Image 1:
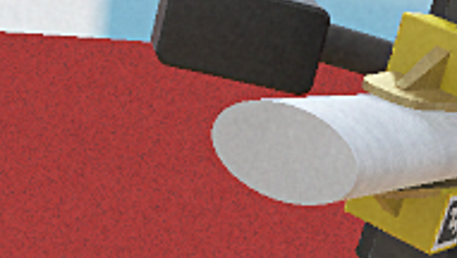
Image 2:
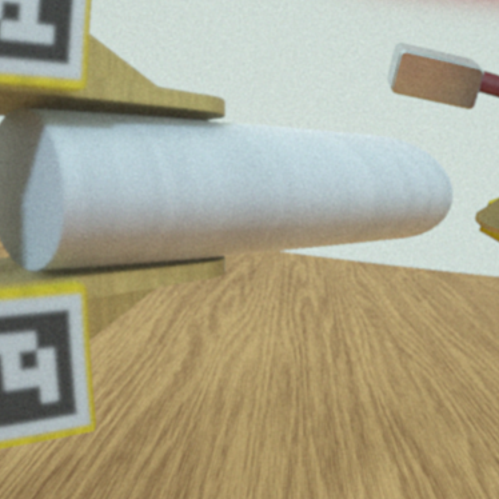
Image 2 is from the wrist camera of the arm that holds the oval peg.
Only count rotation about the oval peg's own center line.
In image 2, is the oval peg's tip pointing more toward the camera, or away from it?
away
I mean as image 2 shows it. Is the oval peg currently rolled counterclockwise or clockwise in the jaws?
clockwise
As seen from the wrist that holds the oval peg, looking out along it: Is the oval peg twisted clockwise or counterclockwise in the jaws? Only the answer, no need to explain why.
clockwise
